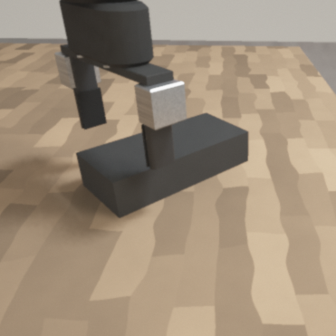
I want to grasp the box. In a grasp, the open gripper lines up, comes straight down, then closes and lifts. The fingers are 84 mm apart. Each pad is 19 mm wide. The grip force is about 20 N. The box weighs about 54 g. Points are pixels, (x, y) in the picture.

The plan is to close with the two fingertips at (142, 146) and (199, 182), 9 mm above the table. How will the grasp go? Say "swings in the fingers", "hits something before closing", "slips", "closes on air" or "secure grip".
secure grip
